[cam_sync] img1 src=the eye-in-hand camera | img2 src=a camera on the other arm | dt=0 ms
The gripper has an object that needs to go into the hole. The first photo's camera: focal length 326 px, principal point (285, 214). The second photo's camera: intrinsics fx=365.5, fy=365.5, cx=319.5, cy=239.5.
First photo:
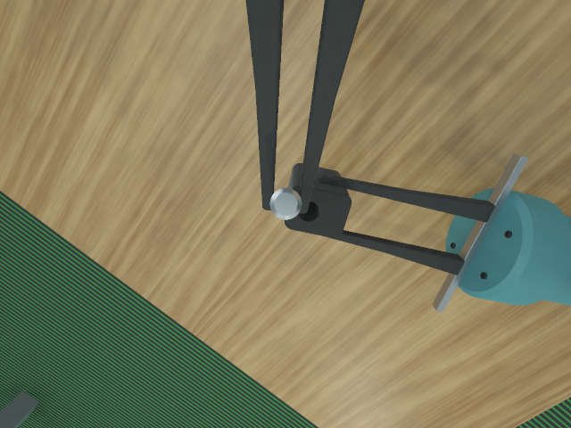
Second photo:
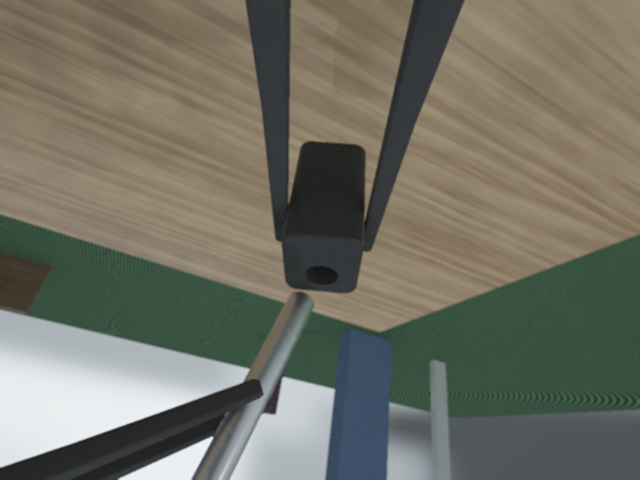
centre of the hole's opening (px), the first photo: (308, 211)
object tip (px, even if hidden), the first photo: (285, 196)
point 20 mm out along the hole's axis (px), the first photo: (309, 224)
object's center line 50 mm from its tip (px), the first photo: (285, 199)
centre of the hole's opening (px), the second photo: (321, 275)
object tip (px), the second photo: (303, 297)
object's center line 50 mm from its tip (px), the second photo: (249, 403)
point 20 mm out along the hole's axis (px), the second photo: (316, 318)
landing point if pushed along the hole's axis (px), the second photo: (304, 294)
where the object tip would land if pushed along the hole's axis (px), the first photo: (285, 195)
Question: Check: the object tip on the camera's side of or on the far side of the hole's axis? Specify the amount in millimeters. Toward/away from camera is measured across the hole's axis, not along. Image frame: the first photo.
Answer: camera's side, 11 mm
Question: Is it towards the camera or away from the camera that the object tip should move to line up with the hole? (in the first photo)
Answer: away
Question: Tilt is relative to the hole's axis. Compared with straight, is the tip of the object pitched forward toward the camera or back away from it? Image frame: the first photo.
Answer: The tip is pitched back away from the camera.
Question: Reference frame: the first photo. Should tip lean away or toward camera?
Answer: toward
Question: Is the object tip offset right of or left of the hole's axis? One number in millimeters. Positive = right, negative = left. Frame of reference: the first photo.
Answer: -15
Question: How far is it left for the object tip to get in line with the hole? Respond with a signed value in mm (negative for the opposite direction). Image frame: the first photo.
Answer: -15
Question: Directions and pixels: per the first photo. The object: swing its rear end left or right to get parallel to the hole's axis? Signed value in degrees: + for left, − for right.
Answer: 2
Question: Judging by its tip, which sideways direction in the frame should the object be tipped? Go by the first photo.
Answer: Right
